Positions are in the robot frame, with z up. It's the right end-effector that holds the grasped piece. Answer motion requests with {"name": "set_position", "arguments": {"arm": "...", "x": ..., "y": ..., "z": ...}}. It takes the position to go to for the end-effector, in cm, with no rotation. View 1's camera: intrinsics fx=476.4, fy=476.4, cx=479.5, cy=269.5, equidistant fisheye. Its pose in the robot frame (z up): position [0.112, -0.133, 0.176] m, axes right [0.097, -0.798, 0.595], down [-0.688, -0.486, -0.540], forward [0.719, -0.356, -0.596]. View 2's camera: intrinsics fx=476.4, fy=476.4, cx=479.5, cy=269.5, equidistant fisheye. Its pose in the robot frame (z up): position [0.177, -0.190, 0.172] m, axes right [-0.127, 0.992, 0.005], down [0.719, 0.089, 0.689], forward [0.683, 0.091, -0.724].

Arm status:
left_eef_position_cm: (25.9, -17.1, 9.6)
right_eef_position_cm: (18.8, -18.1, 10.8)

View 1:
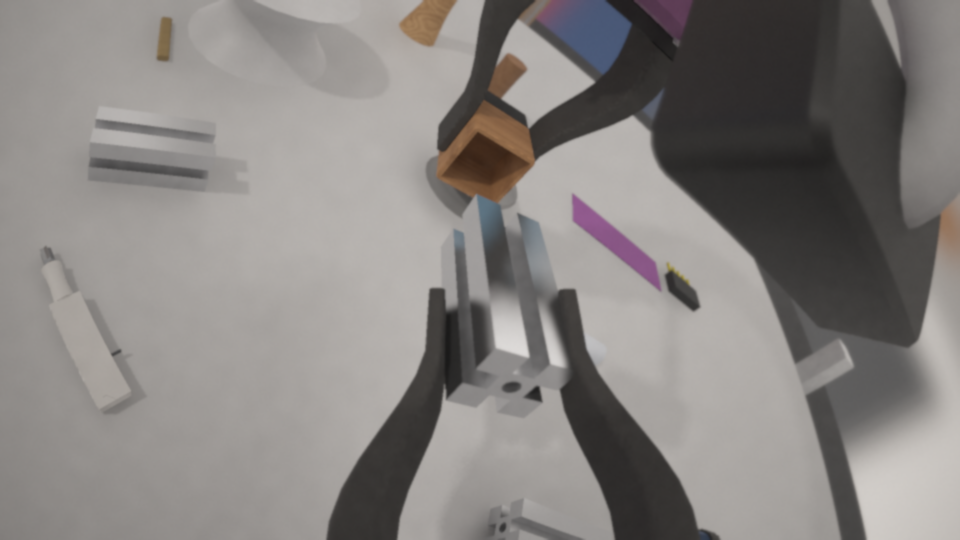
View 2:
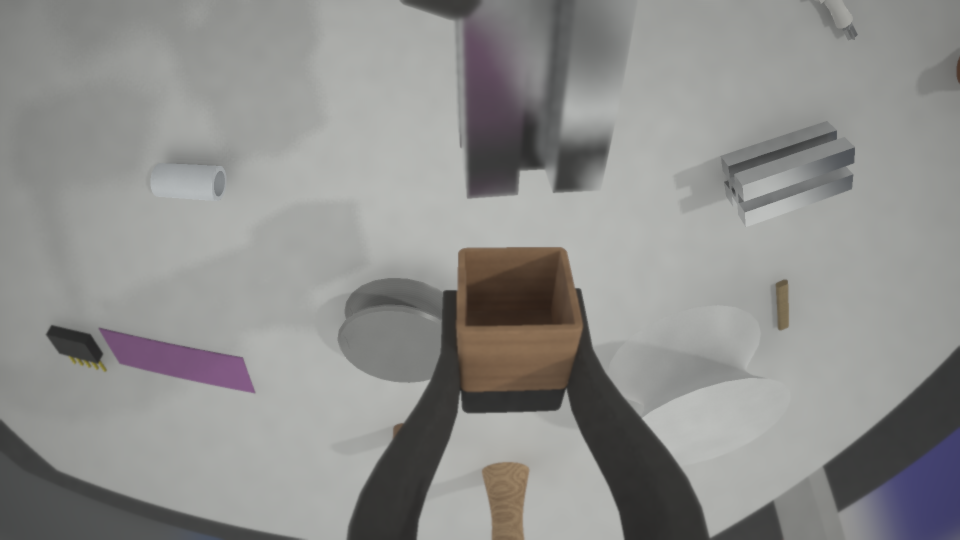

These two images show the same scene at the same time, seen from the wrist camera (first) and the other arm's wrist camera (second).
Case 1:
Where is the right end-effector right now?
(18.8, -18.1, 10.8)
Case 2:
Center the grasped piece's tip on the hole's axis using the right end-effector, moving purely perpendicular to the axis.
{"name": "set_position", "arguments": {"arm": "right", "x": 18.8, "y": -18.1, "z": 10.8}}
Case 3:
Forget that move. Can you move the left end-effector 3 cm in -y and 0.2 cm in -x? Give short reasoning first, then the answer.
Now at (25.9, -17.1, 9.6)
Move by (-0.2, -3.0, 0.0)
x: 25.9 - 0.2 = 25.7
y: -17.1 - 3.0 = -20.1
z: 9.6 + 0.0 = 9.6
Final answer: {"name": "set_position", "arguments": {"arm": "left", "x": 25.7, "y": -20.1, "z": 9.6}}
